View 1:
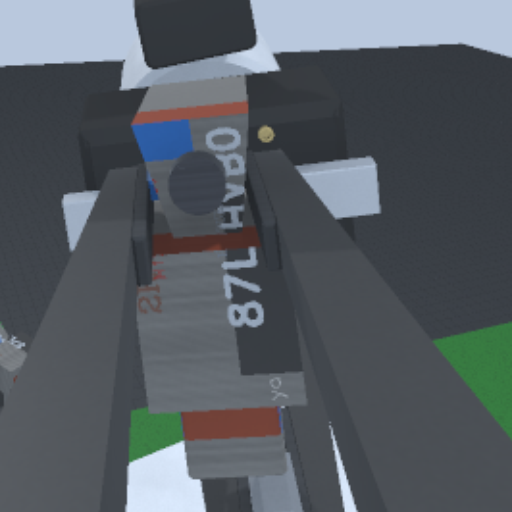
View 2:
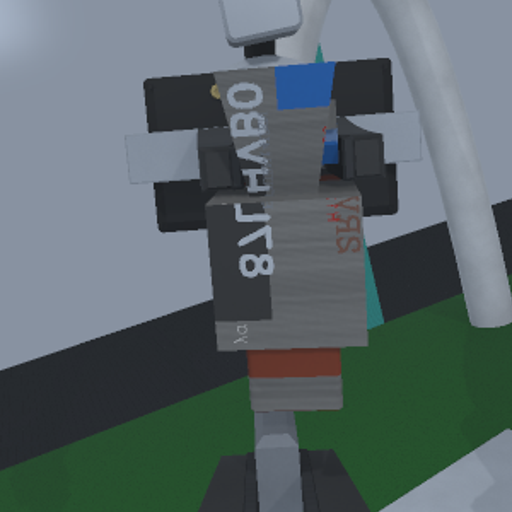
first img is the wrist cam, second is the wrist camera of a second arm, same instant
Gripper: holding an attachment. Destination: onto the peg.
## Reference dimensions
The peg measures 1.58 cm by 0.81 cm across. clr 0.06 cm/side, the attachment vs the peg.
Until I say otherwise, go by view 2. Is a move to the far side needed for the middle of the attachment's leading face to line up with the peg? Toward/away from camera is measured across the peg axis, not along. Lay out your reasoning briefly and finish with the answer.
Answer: View 2: leading end at (297, 381), peg at (274, 419)
View 1: leading end at (236, 426), peg at (272, 481)
Let g be the gap along the axis, d the offset away from view 2's camera, and s the offset to the right in view 2
s ≈ 4.9 mm
In view 2 it looks 6.6 mm out along the axis: 0.9 g + 0.43 d - 0.01 s = 6.6
In view 1 it looks 7.9 mm out along the axis: 0.76 g - 0.65 d - 0.02 s = 7.9
Solving: g = 8.5 mm, d = -2.4 mm
Answer: Yes
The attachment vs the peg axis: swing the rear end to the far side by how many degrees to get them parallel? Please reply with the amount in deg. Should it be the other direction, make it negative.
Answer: 3
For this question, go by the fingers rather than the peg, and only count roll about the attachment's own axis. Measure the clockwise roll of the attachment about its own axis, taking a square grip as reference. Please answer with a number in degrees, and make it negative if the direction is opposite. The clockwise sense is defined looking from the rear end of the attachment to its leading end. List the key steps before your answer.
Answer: Across its leading end, its midline runs from (256, 382) to (340, 380)
Square in the fingers, that would run from (255, 384) to (339, 378)
So it's rolled about 5° clockwise
Answer: 5
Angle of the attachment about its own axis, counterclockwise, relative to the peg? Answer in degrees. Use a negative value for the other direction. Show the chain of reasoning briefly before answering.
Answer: Across its leading end, its midline runs from (256, 382) to (340, 380)
Matched to the peg, that would run from (255, 384) to (339, 378)
So it's rolled about 5° clockwise
Answer: -5
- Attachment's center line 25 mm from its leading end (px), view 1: (218, 283)
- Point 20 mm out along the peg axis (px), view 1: (258, 369)
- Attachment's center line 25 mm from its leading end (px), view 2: (289, 253)
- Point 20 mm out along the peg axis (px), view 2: (267, 320)
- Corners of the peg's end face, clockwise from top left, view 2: (262, 406), (285, 405), (288, 433), (263, 435)
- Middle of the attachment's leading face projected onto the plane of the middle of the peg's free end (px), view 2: (300, 423)
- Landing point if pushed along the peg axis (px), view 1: (242, 472)
